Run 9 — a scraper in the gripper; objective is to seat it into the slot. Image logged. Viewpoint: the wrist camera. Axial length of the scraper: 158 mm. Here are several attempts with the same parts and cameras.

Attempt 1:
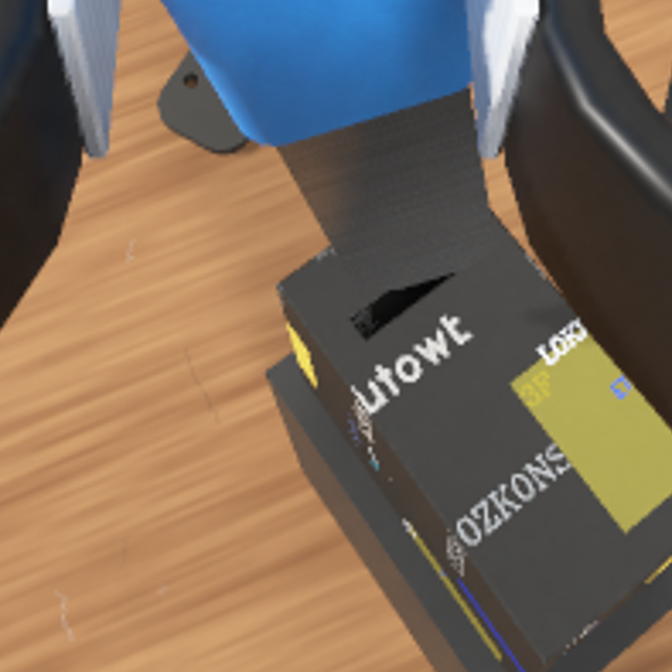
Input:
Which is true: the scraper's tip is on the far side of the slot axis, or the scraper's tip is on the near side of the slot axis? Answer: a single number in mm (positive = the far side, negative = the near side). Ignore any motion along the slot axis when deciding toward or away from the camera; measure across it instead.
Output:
-2.1
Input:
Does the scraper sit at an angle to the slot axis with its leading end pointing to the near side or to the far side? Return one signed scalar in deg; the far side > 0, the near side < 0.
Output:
4
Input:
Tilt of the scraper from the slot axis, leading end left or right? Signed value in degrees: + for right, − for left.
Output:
5
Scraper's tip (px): (429, 275)

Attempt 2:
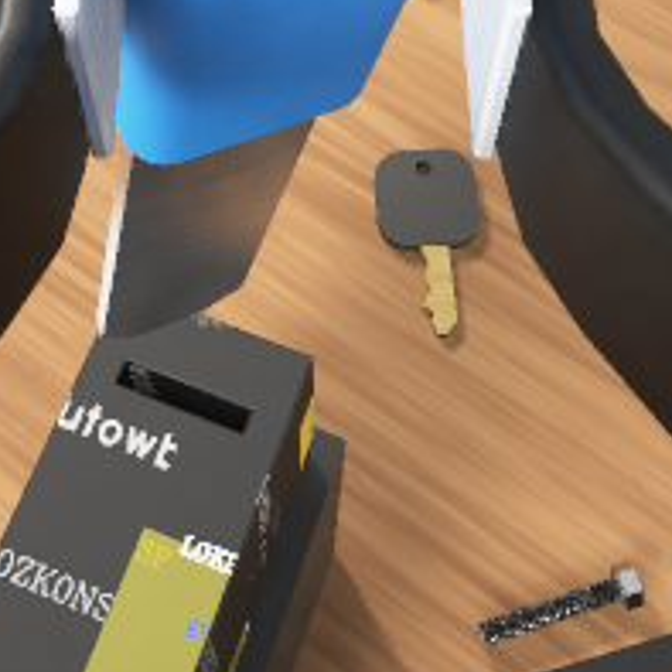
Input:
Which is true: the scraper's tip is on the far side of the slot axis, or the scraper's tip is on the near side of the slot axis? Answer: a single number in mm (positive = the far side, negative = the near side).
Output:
1.9
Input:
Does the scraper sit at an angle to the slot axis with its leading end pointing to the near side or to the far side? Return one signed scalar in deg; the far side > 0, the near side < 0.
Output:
7
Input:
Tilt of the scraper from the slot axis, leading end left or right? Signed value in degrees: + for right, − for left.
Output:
-8
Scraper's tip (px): (165, 321)

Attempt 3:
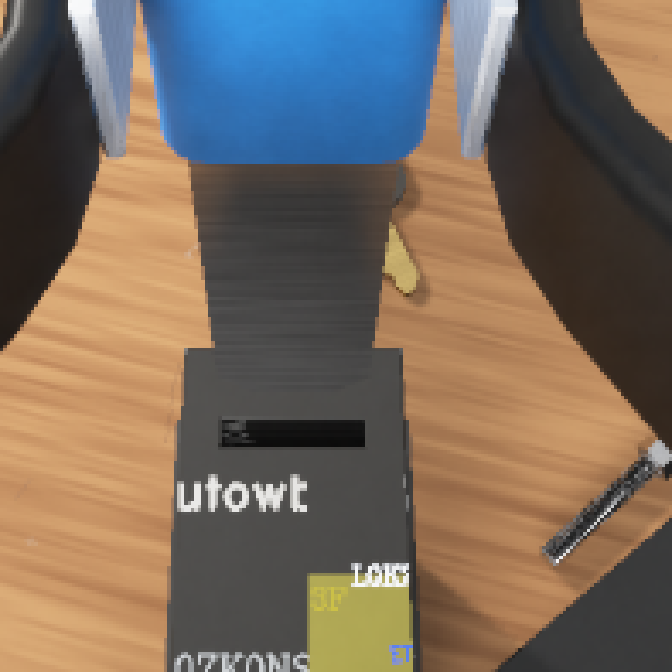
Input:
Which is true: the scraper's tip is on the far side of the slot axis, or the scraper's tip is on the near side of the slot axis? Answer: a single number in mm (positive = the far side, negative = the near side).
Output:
0.0
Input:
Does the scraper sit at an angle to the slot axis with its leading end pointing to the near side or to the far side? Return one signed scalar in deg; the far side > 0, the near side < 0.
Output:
0
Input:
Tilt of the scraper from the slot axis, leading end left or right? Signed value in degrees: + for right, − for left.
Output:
0
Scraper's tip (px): (293, 388)

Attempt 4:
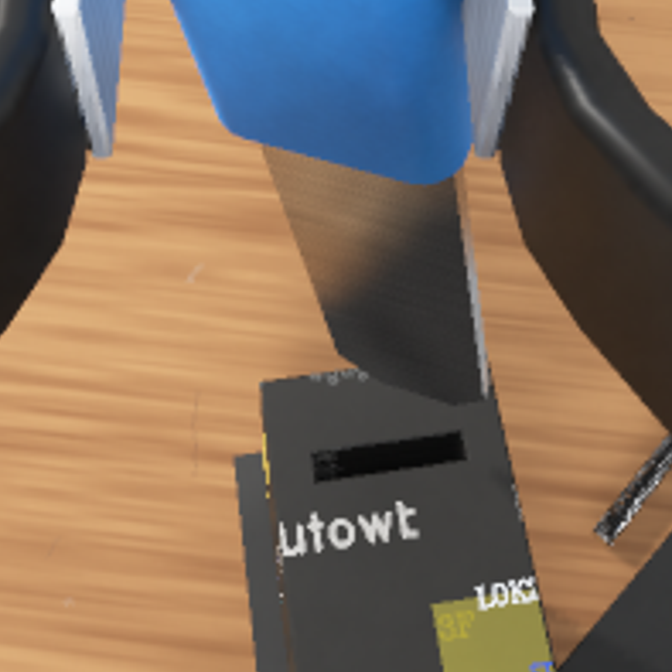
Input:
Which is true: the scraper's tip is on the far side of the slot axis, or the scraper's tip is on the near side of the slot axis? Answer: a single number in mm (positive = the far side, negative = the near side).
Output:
5.4
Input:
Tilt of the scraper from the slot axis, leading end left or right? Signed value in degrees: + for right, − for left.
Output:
8
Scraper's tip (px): (418, 389)

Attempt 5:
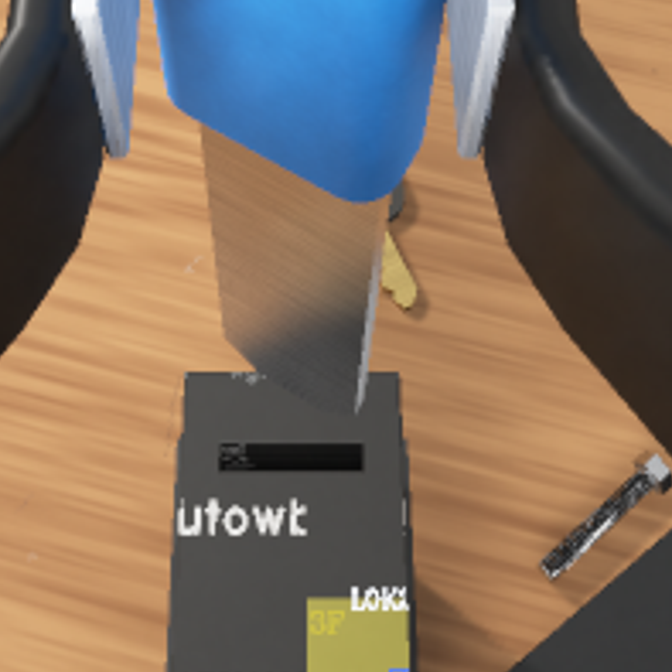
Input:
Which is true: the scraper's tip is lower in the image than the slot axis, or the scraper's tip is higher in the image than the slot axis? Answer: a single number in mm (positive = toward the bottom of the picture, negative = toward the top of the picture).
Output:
-2.0
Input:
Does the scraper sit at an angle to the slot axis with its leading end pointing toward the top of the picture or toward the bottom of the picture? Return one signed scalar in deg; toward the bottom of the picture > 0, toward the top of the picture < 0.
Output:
0
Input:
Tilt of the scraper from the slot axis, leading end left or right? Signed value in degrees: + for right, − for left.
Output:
0
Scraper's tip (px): (292, 388)

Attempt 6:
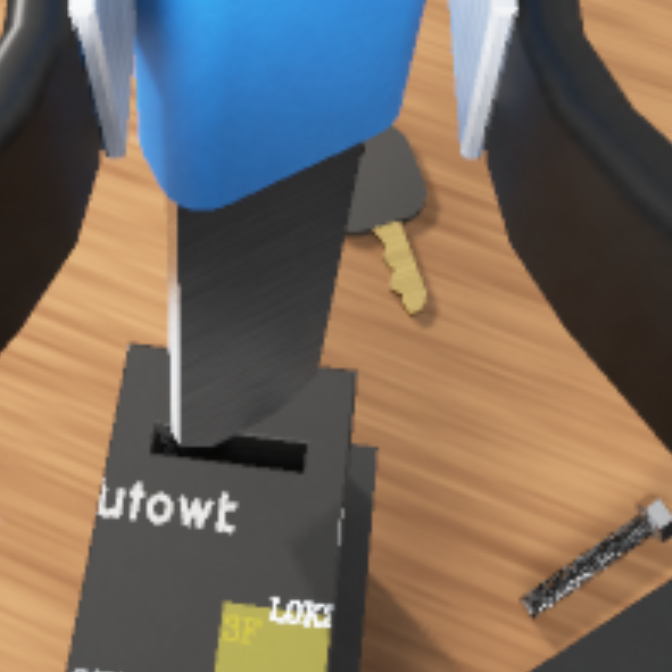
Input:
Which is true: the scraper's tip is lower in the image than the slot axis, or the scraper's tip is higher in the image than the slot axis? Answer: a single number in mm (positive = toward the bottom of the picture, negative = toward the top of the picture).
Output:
-0.4
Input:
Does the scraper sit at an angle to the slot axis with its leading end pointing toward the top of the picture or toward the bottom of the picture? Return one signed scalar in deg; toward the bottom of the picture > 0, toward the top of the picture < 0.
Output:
2
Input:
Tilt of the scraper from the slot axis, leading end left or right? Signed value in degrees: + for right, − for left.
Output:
-3
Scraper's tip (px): (243, 425)
